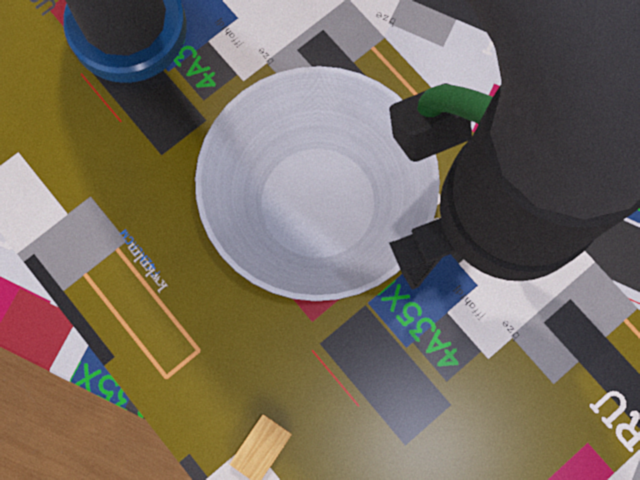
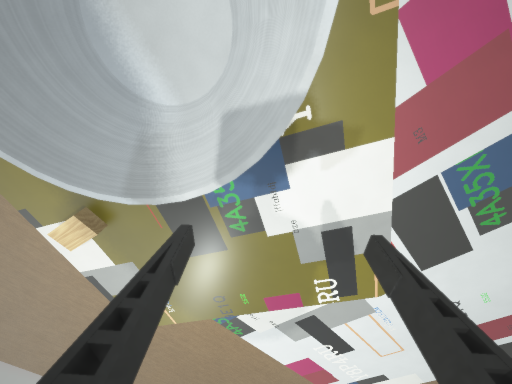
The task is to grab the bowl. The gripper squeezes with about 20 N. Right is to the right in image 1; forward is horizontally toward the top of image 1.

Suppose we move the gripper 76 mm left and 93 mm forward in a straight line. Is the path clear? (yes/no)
yes
